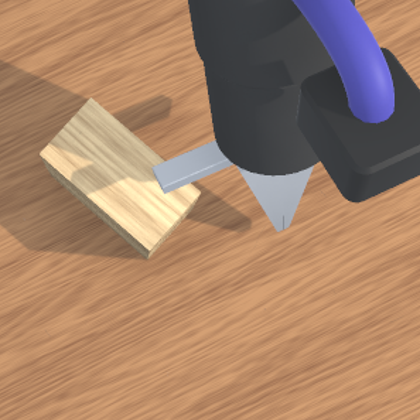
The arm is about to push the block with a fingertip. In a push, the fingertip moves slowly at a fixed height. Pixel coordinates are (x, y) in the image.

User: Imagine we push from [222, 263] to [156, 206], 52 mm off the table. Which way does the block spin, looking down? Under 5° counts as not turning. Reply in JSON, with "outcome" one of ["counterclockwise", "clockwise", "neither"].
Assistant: {"outcome": "neither"}
